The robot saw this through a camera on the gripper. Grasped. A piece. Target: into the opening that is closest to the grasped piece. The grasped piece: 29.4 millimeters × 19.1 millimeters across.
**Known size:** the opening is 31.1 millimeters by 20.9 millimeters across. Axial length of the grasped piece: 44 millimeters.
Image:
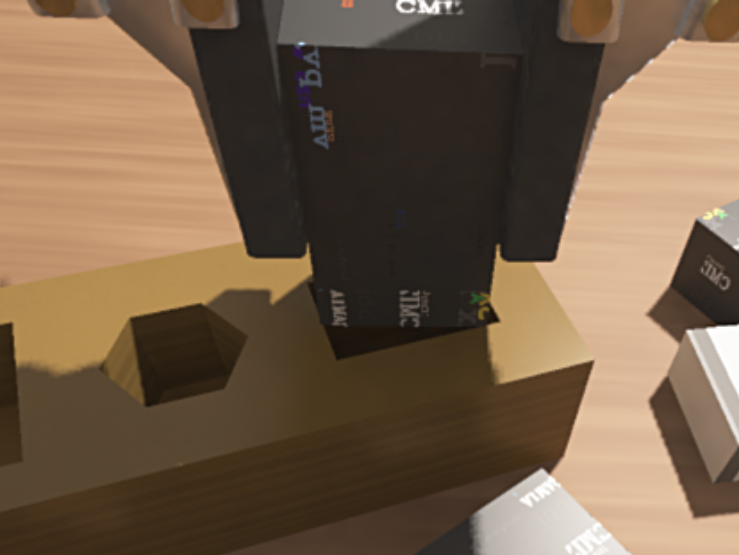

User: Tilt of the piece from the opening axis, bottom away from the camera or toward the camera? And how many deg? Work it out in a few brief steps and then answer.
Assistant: If it were straight, the piece would be seen about 50° from end-on
It's seen about 49° from end-on
Its upper end leans 50 - 49 = 1° toward the camera, so its bottom points away from the camera
Answer: Away, 1°
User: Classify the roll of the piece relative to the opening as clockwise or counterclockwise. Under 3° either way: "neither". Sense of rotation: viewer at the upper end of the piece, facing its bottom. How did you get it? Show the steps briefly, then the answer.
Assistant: Across its bottom, its midline runs from [322, 287] to [482, 289]
Matched to the opening, that would run from [325, 304] to [477, 273]
So it's rolled about 18° clockwise
Answer: Clockwise
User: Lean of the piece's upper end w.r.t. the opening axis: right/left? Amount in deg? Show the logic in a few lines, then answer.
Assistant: Bottom at [403, 288]
30 mm back along its center line: [402, 120]
If it were straight, that would be at [399, 118]
The difference has a component of 3.0 px right
At about 6.93 px/mm, that's 3.0 / 6.93 = 0.4 mm
Its upper end leans asin(0.4 / 30) = 1° that way, so its bottom points left
Answer: Right, 1°
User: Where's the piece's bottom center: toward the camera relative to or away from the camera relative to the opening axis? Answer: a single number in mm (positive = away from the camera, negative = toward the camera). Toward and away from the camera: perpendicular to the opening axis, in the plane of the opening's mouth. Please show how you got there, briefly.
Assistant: Bottom at [403, 288], opening at [402, 302]
Gap along the axis ≈ 1.9 mm
Pushed straight in, it lands at [403, 297]
Its miss has a component of 5.1 px away from the camera
Scale that way ≈ 3.72 px/mm
Offset = 5.1 / 3.72 = 1.4 mm
Answer: +1.4
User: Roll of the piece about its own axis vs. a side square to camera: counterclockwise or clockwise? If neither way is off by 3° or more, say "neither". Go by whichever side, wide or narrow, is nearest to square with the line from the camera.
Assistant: neither
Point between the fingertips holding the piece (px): [403, 205]
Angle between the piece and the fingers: 1°
